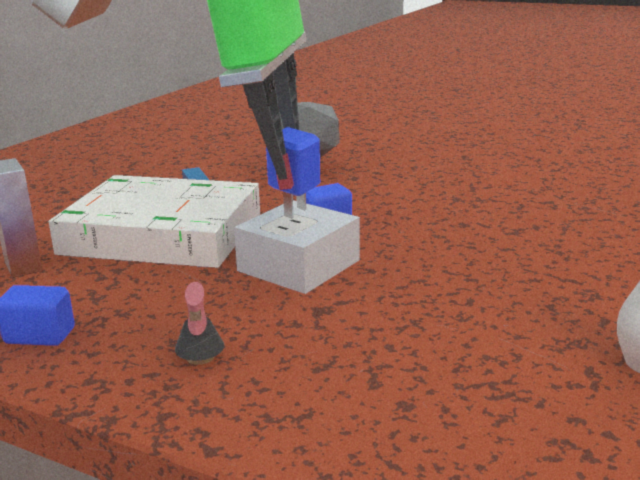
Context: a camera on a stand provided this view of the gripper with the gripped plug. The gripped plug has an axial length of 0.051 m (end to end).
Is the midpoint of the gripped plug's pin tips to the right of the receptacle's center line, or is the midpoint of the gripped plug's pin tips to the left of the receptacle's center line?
right
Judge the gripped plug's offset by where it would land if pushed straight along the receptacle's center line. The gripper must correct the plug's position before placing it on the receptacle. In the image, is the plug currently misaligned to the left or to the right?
To the right
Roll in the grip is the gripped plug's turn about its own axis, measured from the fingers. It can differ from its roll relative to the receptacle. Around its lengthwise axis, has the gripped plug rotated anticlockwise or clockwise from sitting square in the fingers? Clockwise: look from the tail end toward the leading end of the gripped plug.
clockwise
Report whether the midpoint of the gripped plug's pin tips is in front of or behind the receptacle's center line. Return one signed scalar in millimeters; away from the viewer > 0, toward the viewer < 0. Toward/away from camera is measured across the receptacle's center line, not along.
-0.5
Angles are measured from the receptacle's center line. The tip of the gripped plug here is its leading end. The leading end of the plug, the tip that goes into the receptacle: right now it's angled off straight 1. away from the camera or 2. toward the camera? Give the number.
1
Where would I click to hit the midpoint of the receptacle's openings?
(289, 224)
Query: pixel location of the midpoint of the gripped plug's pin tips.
(295, 213)
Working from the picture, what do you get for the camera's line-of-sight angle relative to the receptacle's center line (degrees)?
68°
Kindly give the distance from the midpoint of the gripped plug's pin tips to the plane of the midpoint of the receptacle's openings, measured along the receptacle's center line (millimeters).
7.5 mm
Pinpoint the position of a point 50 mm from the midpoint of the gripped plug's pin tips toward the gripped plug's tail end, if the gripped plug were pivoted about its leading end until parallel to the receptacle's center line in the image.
(292, 134)
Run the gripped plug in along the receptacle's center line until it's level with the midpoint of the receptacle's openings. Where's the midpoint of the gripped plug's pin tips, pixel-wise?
(295, 224)
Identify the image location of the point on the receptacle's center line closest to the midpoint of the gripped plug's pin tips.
(288, 213)
